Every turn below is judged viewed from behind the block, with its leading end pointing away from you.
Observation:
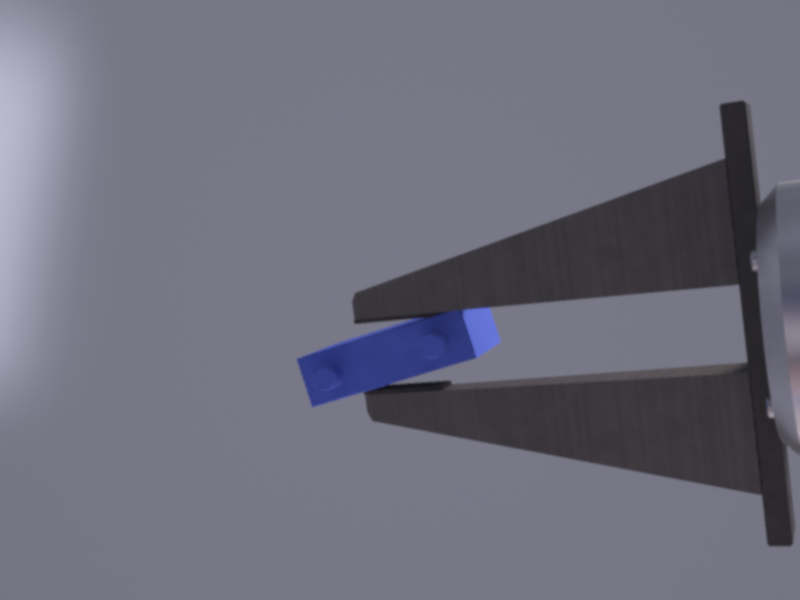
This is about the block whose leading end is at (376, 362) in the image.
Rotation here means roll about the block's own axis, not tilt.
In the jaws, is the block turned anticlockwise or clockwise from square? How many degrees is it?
Clockwise, 11 deg
